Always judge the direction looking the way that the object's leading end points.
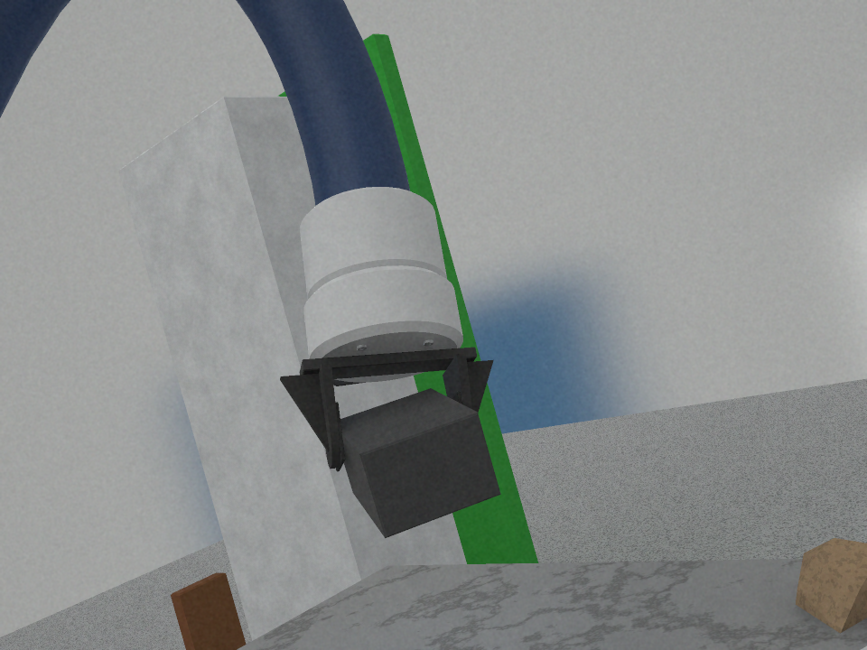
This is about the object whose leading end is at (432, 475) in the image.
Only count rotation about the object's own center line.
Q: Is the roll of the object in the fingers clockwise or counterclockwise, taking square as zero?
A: Clockwise
